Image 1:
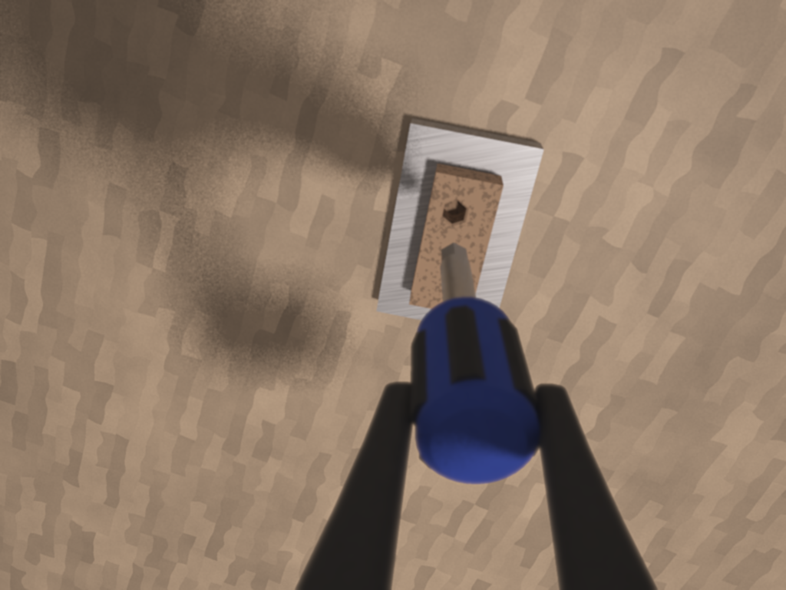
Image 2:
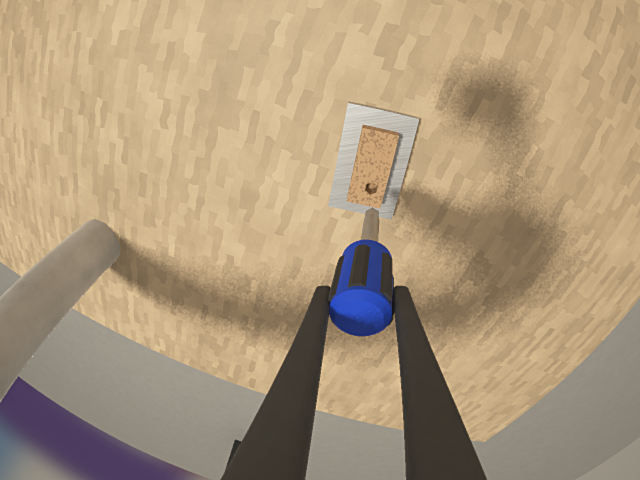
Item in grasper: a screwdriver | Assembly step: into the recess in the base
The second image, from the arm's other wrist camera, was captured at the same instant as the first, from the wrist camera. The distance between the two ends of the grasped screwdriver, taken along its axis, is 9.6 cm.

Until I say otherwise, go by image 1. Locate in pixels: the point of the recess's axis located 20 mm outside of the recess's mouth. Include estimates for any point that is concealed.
(454, 230)
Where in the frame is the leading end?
(453, 255)
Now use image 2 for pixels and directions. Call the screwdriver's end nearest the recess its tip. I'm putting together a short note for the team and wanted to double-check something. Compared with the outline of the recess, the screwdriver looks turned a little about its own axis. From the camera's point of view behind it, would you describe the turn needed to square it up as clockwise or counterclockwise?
Clockwise
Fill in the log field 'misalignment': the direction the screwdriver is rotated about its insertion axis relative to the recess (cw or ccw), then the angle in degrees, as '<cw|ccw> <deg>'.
ccw 13
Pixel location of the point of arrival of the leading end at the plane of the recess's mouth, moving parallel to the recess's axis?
(371, 188)
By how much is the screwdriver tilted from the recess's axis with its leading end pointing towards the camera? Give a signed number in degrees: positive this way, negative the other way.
-1
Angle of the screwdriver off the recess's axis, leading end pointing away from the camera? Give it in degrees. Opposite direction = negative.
1
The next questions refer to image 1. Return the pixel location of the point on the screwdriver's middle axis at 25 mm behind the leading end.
(457, 288)
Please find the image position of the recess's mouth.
(454, 212)
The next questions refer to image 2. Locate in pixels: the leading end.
(372, 214)
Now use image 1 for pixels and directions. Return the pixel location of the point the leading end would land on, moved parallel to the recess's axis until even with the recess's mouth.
(454, 213)
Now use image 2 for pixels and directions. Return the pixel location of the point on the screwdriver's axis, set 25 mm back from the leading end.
(370, 232)
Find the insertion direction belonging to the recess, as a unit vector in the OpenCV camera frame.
[0.13, -0.50, 0.85]
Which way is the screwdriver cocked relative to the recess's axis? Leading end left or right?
Right
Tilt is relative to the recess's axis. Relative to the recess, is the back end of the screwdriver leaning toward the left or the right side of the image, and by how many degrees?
Toward the left side, 3 degrees
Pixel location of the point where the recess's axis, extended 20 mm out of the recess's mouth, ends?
(371, 199)
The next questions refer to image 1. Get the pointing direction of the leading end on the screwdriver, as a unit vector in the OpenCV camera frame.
[0.03, -0.45, 0.89]
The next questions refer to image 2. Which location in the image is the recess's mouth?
(371, 188)
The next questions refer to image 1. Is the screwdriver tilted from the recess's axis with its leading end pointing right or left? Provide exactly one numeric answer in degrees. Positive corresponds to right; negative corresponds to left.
-3
